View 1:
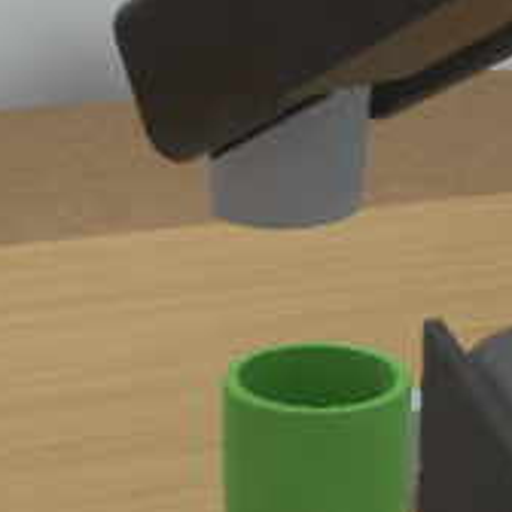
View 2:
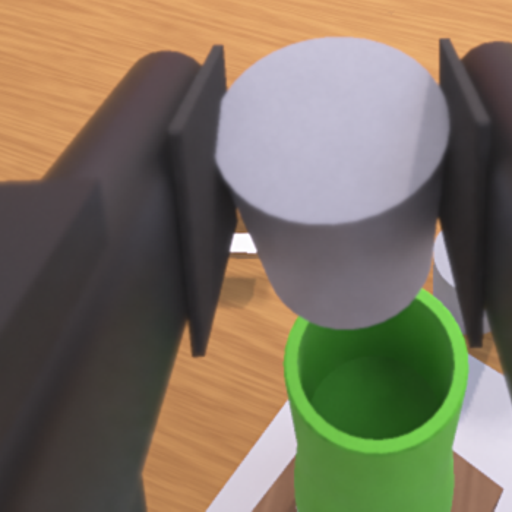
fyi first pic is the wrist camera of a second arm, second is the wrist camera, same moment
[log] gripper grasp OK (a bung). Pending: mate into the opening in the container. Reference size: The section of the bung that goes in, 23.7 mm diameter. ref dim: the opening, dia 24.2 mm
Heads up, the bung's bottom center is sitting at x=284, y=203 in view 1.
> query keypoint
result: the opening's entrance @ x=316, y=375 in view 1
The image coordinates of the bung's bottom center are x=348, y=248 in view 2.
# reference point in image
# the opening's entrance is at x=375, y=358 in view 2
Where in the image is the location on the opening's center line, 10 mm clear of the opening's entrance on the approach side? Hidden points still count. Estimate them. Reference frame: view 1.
x=317, y=312

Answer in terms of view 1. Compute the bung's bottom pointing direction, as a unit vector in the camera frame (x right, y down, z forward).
[0.05, 0.89, 0.45]

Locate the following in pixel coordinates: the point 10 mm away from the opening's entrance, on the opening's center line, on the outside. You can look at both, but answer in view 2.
x=376, y=329

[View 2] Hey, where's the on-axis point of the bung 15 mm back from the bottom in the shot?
x=339, y=184

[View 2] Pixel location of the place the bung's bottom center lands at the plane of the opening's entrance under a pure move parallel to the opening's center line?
x=351, y=337

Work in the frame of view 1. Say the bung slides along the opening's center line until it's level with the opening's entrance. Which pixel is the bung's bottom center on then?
x=283, y=374

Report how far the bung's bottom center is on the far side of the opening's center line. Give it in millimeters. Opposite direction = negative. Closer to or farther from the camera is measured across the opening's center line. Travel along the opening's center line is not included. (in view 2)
+3.3

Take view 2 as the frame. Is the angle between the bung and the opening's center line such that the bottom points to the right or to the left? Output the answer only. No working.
right

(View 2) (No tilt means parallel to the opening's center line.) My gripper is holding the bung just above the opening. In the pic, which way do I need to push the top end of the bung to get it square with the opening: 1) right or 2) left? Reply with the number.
1
